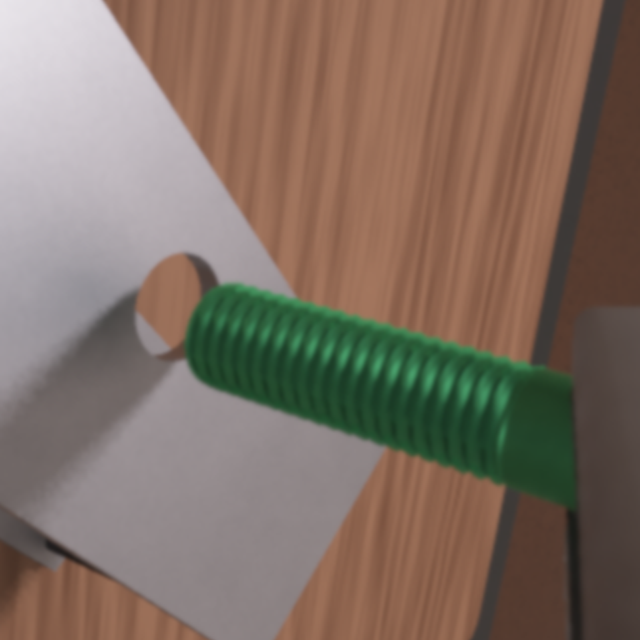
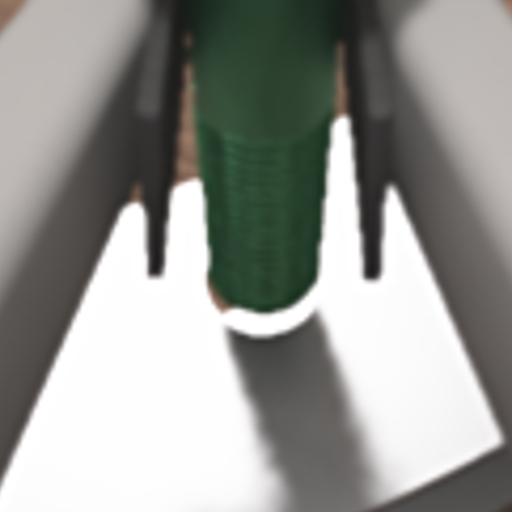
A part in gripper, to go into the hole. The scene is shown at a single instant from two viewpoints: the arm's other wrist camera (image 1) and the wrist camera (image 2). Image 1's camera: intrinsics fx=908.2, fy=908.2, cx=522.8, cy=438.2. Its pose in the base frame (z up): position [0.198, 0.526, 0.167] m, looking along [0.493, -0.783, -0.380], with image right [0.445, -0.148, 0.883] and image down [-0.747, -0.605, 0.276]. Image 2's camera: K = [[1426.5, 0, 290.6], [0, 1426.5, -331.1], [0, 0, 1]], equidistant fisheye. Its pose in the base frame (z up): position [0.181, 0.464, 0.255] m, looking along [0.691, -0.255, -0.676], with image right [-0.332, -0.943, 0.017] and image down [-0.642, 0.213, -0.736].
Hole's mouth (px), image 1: [180, 307]
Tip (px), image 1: [222, 335]
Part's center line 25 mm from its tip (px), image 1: [364, 378]
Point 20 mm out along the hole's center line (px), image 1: [283, 338]
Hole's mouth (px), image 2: [261, 278]
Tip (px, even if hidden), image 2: [263, 266]
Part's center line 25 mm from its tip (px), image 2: [264, 184]
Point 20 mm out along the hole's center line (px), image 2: [261, 219]
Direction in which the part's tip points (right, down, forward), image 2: [-0.02, 0.74, 0.68]
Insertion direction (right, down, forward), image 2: [-0.02, 0.74, 0.68]
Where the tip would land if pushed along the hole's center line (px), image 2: [263, 297]
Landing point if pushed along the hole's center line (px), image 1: [166, 317]
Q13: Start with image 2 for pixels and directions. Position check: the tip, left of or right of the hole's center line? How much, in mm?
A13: 0.3 mm right
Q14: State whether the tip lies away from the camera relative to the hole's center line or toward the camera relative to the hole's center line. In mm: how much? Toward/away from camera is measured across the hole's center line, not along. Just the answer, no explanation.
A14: 2.9 mm toward
